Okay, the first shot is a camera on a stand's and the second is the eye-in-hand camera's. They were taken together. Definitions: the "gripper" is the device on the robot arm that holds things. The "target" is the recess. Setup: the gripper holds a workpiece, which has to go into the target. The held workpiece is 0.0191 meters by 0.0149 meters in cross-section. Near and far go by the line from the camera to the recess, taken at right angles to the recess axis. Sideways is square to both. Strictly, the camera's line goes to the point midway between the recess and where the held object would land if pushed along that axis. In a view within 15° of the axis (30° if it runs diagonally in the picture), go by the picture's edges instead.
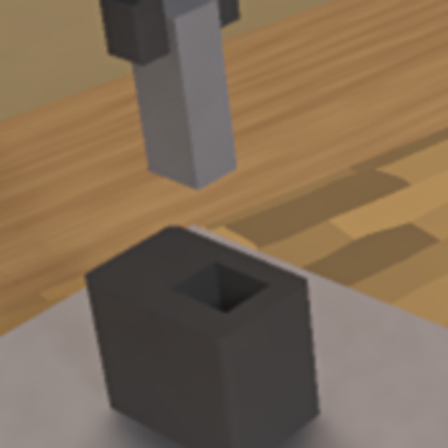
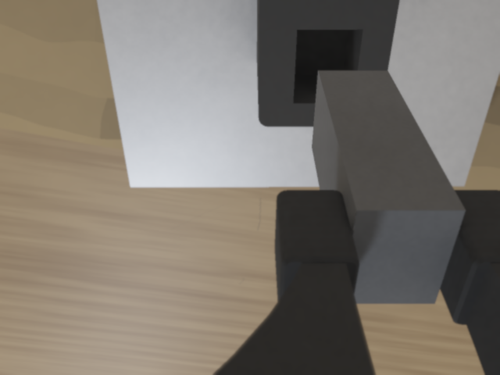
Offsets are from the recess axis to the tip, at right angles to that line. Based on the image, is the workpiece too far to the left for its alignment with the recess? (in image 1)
Yes
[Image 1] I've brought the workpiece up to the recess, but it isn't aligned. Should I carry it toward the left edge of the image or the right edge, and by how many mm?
The right edge, 3.2 mm
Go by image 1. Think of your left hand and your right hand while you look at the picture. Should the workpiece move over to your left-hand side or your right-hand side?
It should move over to the right-hand side.
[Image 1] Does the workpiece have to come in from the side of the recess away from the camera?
Yes
